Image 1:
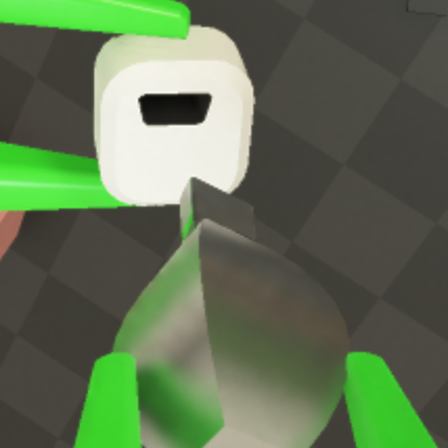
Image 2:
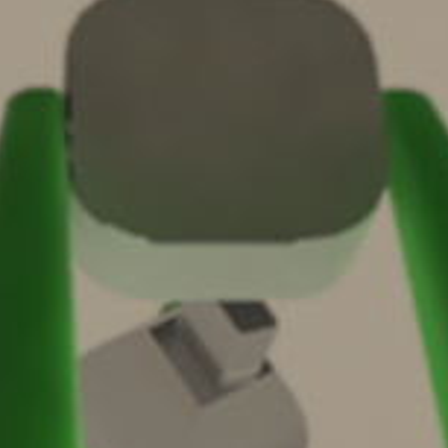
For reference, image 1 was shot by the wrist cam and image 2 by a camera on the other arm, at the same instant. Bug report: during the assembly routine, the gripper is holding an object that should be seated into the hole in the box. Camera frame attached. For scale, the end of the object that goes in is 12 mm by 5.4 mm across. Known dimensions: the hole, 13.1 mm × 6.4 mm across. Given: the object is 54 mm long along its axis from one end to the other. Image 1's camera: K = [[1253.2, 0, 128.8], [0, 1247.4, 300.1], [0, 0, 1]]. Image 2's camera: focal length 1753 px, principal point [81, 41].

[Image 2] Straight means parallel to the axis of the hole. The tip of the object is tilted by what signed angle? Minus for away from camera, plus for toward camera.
-7°
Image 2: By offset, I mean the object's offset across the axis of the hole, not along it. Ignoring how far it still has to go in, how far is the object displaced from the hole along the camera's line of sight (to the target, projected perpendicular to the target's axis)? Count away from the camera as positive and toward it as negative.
+1.8 mm
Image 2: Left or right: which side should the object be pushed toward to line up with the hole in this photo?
right
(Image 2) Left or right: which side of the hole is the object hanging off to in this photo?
left
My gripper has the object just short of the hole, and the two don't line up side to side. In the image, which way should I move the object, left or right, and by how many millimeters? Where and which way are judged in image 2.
Right, 0.8 mm
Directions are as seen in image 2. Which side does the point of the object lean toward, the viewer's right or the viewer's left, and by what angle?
The viewer's right, 3°
